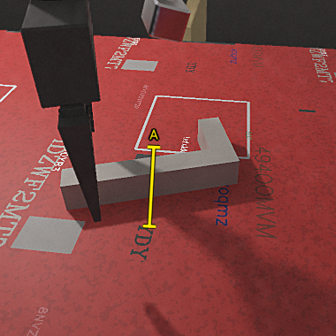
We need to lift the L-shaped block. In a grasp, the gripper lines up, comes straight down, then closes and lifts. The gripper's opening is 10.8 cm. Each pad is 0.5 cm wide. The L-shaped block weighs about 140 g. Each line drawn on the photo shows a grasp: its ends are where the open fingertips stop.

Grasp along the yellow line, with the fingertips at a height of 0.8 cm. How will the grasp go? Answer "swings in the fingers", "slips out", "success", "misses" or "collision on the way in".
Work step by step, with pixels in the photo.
Open fingertips: (153, 147) and (149, 226)
Way in: clear.
The fingers overlap it by 2.2 cm from their tips.
Width at the pads: 2.3 cm
Once gripped, the pads press on it about 10° from head-on.
Weight: about 140 g
Center of mass: (169, 167), 2.0 cm horizontally from the middle of where it's gripped
The pads can hold that.
Answer: success
